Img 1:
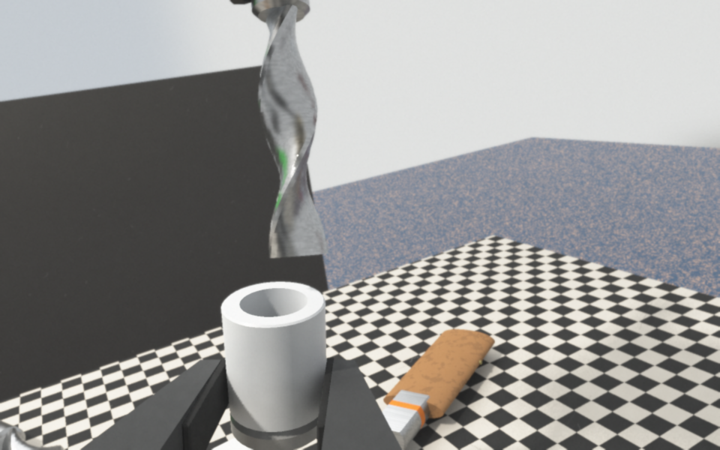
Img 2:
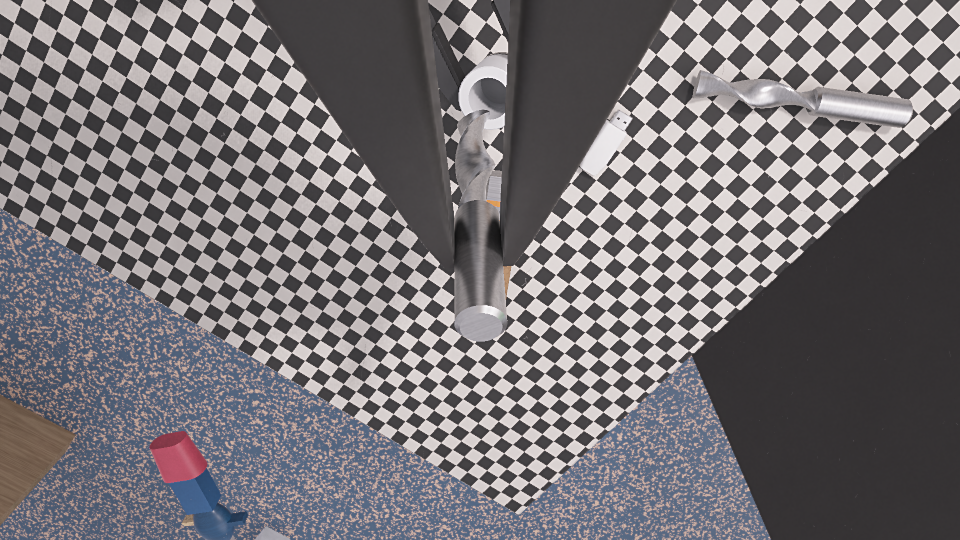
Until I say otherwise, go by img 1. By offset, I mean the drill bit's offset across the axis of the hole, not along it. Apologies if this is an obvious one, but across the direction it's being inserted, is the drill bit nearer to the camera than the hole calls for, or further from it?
further
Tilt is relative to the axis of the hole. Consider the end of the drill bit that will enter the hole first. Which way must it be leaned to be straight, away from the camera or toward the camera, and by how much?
Away from the camera, 20°
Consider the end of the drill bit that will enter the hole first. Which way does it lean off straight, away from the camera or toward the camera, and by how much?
Toward the camera, 20°
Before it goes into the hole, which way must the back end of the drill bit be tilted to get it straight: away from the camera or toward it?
The back end must be tilted 20° toward the camera.
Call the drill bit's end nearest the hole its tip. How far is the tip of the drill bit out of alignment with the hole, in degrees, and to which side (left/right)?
2 degrees, right
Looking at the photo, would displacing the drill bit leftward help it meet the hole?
Yes
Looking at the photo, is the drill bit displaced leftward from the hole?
No
